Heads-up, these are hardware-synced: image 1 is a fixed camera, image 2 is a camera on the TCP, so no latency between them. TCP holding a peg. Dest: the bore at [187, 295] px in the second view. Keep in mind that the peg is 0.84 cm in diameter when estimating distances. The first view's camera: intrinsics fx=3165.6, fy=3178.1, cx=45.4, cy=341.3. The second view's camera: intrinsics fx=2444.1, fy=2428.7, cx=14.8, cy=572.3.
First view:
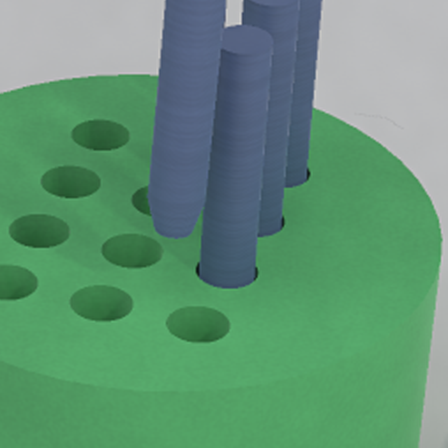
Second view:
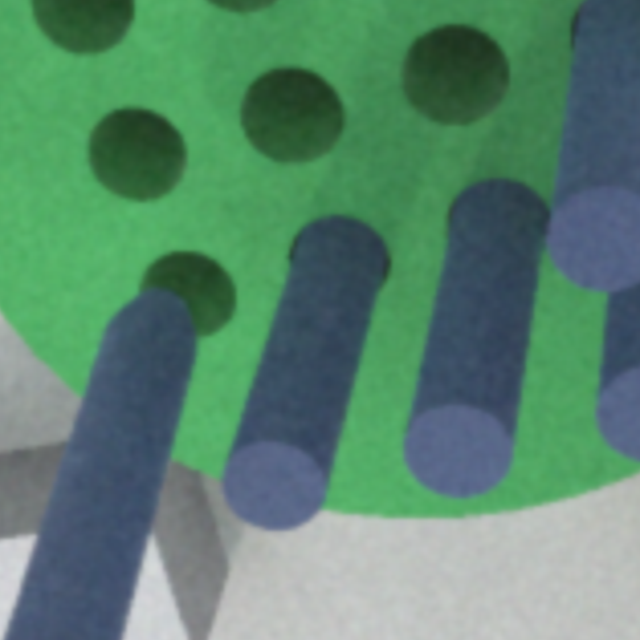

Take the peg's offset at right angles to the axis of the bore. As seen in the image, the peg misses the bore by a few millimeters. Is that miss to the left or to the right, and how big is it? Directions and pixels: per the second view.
To the left, 1.8 mm

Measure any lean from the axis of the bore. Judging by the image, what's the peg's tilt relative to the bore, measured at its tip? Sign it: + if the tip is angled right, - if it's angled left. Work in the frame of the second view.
-3°

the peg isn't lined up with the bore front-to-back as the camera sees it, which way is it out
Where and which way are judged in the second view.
forward, toward the camera
